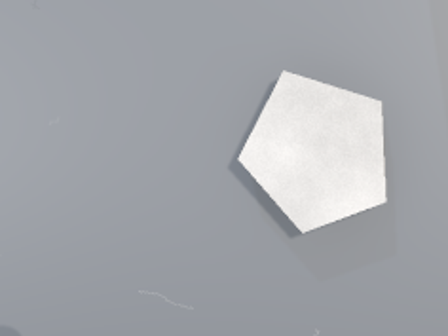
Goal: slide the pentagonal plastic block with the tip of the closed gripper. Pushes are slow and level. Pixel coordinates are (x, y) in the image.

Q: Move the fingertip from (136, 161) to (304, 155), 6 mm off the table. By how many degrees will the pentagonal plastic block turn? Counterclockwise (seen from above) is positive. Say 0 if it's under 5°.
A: 0
